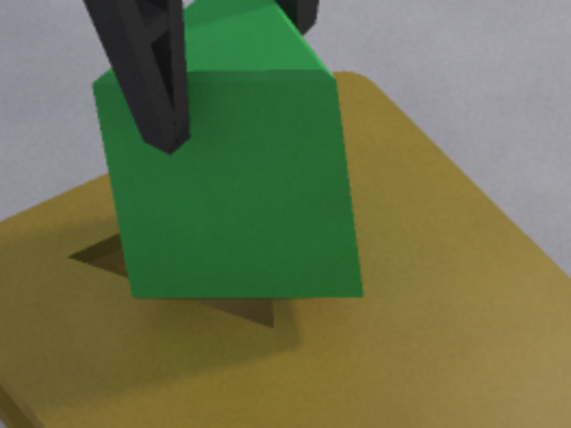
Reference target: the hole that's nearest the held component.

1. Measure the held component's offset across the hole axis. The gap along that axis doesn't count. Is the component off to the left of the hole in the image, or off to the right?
It's off to the right.
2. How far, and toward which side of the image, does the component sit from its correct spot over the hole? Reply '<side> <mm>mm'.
right 9mm
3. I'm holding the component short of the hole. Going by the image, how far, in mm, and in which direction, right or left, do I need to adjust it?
9 mm, left
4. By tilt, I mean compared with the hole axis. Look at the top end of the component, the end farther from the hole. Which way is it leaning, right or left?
Left
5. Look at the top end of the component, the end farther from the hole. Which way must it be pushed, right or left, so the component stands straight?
Right
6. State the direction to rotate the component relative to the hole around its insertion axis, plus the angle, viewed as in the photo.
clockwise, 21°
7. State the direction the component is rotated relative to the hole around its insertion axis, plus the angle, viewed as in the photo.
counterclockwise, 21°
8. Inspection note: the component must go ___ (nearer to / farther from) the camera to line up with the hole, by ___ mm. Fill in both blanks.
Farther from, 7 mm
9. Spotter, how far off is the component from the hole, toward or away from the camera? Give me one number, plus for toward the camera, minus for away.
+7 mm
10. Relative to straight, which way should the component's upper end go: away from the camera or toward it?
Its upper end should go toward the camera.
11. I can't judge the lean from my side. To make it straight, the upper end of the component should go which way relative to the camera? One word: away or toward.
toward
